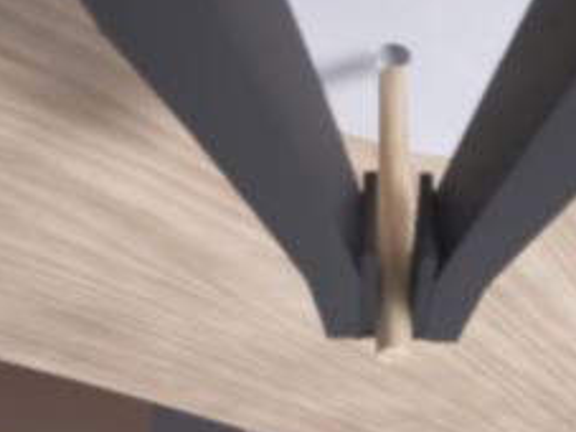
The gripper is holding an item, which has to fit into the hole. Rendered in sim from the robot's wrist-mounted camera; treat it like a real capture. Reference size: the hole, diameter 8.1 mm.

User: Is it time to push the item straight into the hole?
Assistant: Yes. It's lined up and straight, so push it straight in.
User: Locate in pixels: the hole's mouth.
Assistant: [392, 56]
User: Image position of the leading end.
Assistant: [392, 74]
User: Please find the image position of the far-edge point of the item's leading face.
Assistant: [392, 83]
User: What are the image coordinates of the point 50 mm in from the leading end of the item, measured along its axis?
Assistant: [393, 244]
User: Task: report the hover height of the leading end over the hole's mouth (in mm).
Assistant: 7.4 mm
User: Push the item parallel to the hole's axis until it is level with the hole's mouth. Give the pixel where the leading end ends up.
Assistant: [392, 55]
